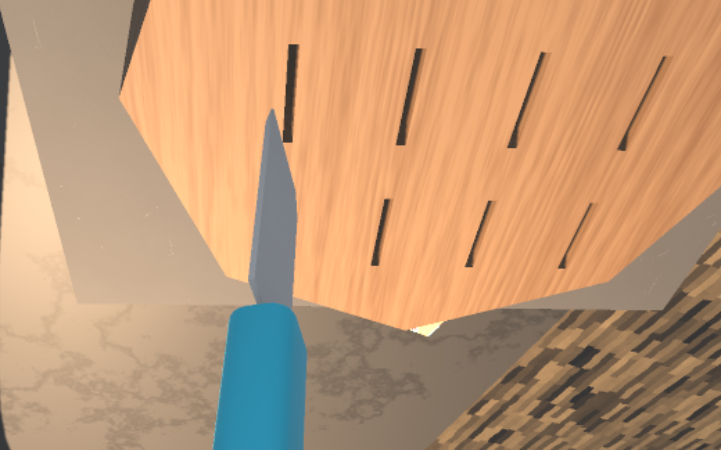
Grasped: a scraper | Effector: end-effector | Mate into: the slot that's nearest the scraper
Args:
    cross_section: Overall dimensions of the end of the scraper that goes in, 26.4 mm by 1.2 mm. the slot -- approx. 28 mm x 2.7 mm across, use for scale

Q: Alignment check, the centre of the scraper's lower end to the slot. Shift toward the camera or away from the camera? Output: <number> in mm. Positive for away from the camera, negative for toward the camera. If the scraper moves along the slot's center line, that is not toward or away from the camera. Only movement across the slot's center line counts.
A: 2
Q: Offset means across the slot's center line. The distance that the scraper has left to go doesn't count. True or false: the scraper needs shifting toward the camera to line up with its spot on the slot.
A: False
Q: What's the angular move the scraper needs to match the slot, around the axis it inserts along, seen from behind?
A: 16.4 degrees clockwise
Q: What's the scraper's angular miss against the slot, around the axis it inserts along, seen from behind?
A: 16.4 degrees counterclockwise
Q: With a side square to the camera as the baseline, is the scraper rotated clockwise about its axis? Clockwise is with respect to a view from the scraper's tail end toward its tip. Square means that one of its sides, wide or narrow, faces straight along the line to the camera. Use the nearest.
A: no
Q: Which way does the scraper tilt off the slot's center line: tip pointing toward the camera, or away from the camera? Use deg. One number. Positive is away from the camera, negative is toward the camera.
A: 3.6
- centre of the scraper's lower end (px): (284, 152)
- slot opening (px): (290, 96)
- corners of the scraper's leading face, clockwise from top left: (271, 110), (274, 110), (295, 190), (293, 190)
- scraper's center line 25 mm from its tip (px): (278, 219)
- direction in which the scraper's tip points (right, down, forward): [0.05, -0.80, 0.60]
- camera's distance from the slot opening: 20.9 cm
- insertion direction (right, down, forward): [-0.03, -0.83, 0.56]
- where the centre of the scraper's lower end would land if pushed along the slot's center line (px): (281, 90)
